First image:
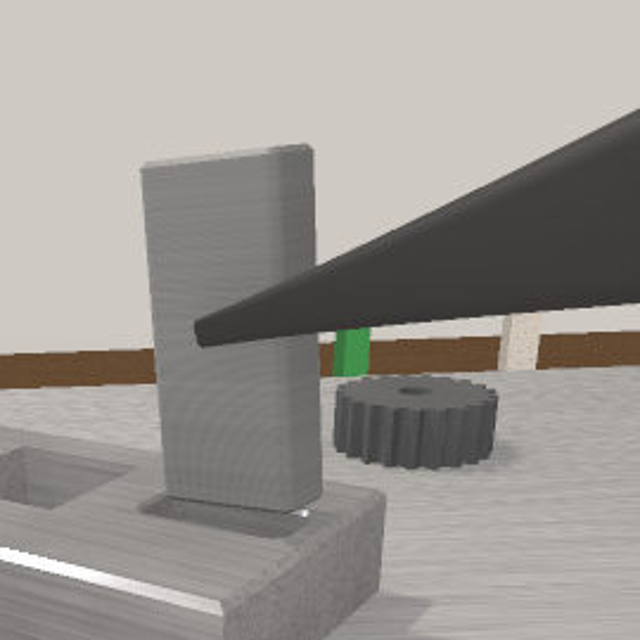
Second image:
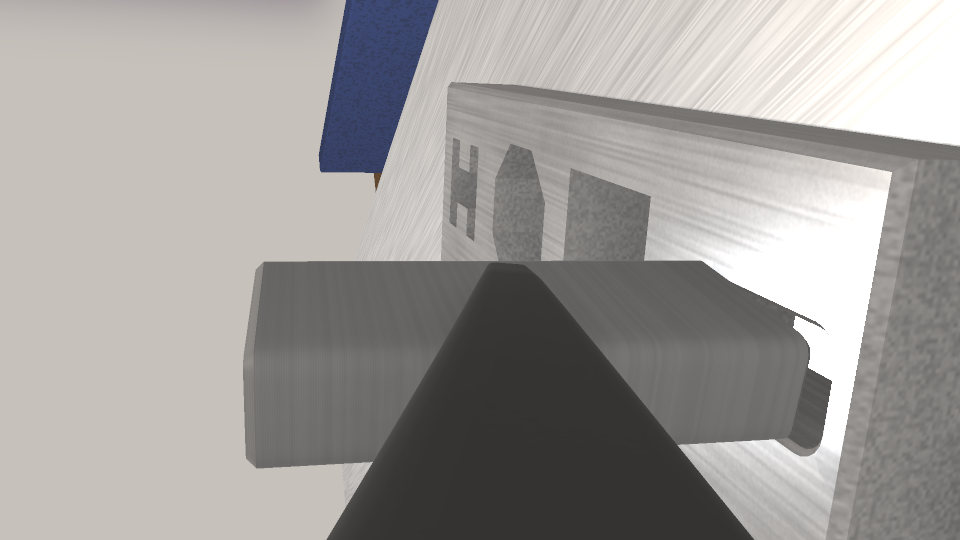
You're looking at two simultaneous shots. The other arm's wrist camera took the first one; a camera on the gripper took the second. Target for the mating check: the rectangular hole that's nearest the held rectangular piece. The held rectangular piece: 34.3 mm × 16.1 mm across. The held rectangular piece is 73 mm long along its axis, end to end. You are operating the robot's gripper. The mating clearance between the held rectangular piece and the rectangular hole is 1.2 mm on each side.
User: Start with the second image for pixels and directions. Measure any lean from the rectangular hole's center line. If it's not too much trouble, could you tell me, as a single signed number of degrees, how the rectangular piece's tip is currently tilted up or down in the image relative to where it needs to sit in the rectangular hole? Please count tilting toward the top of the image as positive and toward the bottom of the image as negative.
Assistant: -2°

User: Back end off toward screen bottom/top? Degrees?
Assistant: Toward screen top, 2°

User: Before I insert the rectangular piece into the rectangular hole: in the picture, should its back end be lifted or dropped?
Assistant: Dropped

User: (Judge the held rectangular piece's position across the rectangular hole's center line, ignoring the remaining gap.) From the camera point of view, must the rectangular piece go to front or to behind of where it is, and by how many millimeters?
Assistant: To behind, 3.9 mm

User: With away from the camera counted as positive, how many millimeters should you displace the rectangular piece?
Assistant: 3.9 mm

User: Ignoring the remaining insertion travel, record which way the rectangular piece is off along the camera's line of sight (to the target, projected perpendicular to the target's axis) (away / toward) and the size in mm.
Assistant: Toward, 3.9 mm

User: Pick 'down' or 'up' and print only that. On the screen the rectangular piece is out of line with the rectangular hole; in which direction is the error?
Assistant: up

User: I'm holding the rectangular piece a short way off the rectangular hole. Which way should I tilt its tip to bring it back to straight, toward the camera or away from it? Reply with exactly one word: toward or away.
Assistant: away

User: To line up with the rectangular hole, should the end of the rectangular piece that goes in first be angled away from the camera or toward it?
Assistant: away

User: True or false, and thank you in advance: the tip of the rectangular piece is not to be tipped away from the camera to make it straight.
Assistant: False

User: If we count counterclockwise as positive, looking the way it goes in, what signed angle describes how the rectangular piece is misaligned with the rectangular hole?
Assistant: -5°

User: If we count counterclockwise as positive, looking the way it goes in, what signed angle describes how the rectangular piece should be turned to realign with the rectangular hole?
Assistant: 5°

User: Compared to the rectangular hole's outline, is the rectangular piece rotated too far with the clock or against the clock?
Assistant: with
